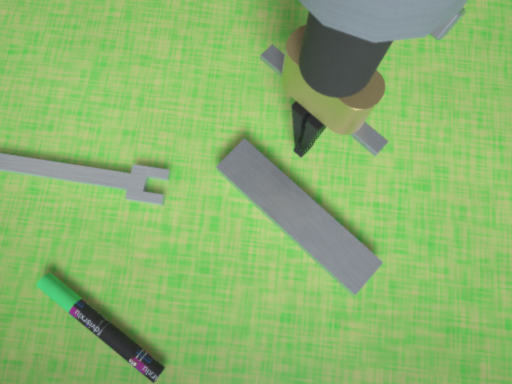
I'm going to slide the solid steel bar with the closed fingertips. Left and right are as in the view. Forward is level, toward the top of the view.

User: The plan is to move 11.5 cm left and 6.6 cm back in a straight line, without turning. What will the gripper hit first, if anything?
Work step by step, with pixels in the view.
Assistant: Path of the gripper's tip: [303, 148] to [185, 212]
Height above the table: 1.3 cm to 1.3 cm
After 2.7 cm, a finger hits the solid steel bar at [273, 165].
Answer: The solid steel bar
